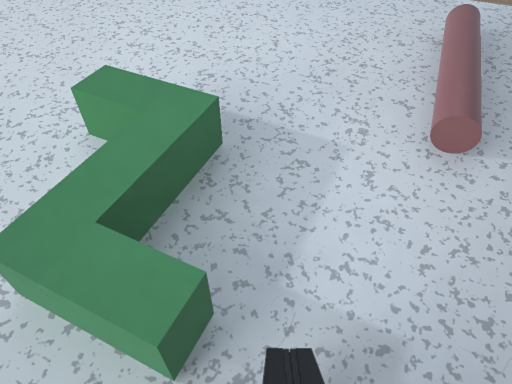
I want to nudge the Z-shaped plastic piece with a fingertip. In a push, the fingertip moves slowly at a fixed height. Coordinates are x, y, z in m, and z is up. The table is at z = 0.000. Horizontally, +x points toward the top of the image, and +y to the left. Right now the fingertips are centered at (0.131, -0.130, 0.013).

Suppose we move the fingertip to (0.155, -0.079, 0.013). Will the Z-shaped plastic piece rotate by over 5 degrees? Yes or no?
Yes

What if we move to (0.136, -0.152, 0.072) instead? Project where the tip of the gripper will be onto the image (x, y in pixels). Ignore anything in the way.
(401, 272)
